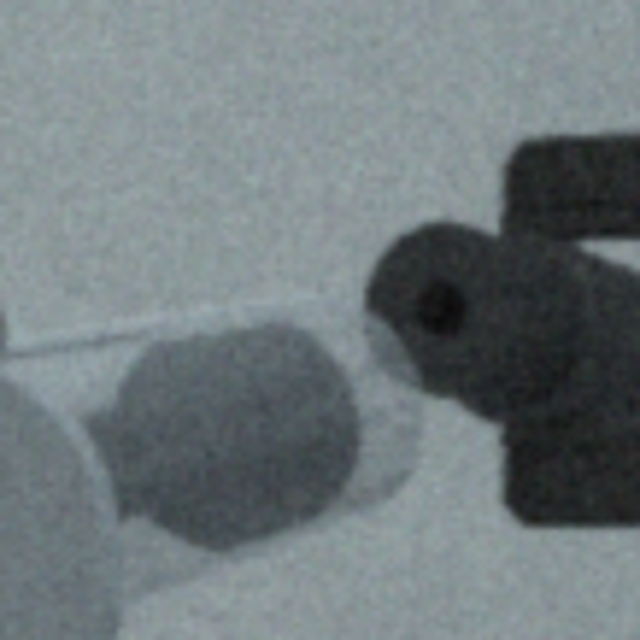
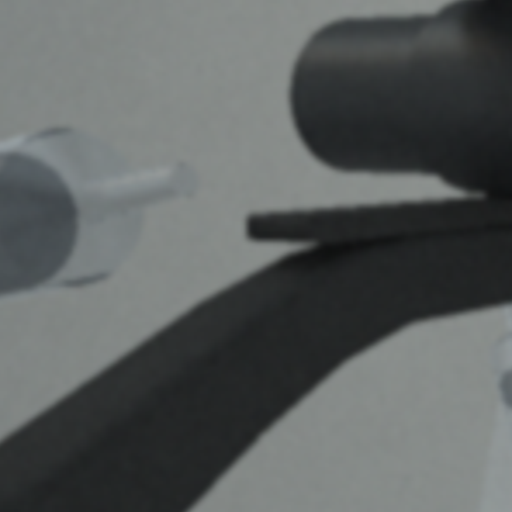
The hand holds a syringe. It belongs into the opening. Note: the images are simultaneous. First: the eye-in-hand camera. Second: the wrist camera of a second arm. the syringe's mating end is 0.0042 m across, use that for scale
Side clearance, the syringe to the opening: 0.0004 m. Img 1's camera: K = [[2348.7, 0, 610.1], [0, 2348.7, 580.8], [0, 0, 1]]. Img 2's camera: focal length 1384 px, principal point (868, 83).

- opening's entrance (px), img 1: (440, 308)
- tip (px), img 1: (403, 387)
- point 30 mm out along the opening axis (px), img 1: (264, 260)
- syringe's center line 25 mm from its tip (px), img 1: (266, 424)
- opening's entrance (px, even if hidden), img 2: (355, 95)
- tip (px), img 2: (184, 180)
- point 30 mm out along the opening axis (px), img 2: (159, 96)
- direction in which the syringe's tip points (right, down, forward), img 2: [0.89, -0.19, -0.41]
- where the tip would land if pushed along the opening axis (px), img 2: (307, 185)
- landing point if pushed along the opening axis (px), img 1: (497, 405)

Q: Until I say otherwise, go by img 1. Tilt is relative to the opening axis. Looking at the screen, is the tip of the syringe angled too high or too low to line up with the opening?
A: Too high

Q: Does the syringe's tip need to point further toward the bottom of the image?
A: Yes

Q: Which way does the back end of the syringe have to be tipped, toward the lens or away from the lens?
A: Away from the lens

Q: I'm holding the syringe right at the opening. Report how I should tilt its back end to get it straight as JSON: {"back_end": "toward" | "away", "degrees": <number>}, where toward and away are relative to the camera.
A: {"back_end": "away", "degrees": 6.8}

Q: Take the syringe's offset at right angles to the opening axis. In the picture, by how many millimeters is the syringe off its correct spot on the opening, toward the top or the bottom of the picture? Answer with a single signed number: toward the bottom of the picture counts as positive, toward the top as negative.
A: +6.8 mm

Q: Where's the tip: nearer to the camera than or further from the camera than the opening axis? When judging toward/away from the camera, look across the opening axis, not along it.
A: nearer

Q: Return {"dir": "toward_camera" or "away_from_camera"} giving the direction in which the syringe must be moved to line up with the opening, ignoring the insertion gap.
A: {"dir": "away_from_camera"}

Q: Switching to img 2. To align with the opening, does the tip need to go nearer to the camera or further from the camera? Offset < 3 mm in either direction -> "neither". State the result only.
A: further

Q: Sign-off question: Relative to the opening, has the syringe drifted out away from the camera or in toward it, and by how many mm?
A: In toward the camera, 5.1 mm

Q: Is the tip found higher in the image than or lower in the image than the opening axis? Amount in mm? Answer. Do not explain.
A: 8.5 mm lower

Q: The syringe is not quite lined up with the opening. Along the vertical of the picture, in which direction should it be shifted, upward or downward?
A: Upward
